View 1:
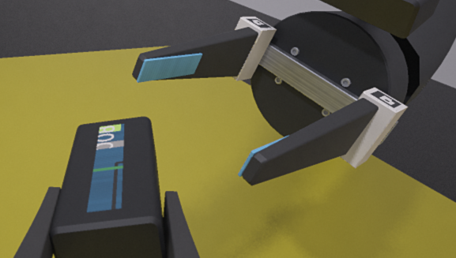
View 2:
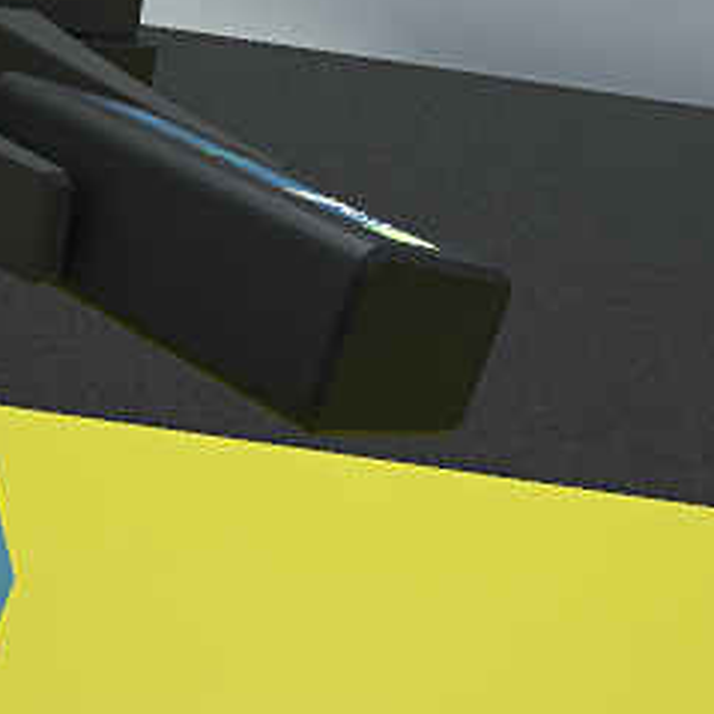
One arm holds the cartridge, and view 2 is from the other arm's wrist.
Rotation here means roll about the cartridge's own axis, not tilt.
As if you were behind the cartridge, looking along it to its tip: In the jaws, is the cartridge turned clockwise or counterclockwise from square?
counterclockwise
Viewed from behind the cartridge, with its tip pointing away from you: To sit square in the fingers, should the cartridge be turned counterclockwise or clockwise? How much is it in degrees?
clockwise, 11°
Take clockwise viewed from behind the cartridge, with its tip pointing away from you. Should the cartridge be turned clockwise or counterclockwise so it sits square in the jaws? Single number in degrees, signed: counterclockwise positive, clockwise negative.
-11
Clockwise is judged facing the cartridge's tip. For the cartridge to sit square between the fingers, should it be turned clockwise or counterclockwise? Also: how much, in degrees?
counterclockwise, 11°
